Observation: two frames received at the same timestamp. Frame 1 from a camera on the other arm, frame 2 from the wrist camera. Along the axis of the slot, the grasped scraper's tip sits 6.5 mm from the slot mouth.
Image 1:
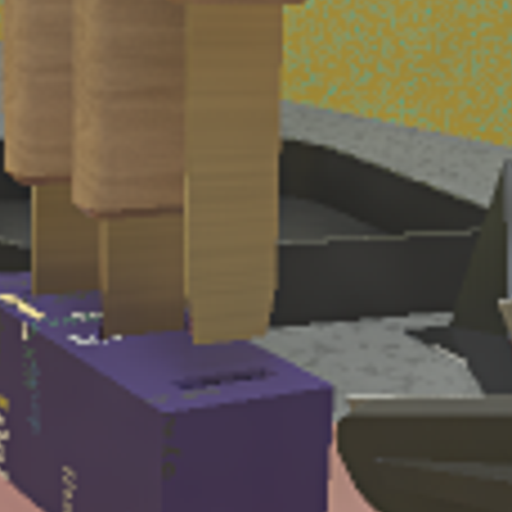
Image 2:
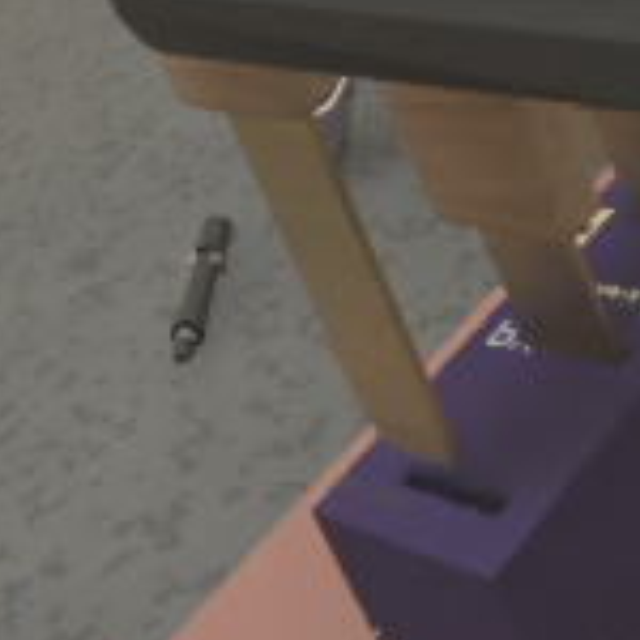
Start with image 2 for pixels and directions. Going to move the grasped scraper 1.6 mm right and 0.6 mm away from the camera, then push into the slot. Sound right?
No. Turn the grasped scraper 3° counterclockwise, as seen from its tail end. Then make that move, and guide it straight in.
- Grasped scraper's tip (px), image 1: [230, 340]
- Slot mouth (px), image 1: [225, 378]
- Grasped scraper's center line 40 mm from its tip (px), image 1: [234, 66]
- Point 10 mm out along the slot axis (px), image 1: [227, 314]
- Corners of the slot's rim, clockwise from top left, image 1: [176, 382], [264, 369], [272, 374], [183, 387]
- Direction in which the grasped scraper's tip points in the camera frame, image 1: [-0.06, 0.95, 0.30]
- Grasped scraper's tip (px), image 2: [419, 454]
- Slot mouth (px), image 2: [450, 487]
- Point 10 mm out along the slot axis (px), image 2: [420, 423]
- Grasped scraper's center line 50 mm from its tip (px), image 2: [259, 92]
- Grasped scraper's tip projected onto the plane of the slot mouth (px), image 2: [439, 496]
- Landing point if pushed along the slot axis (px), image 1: [228, 382]
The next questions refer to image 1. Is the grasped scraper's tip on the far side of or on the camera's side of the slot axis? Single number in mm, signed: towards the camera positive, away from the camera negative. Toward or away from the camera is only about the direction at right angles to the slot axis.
1.7
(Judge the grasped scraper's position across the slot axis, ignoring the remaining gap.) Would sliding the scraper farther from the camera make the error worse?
No
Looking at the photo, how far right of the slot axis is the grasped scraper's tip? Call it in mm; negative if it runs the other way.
0.5
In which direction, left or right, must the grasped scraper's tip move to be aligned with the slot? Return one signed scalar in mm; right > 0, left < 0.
-0.5
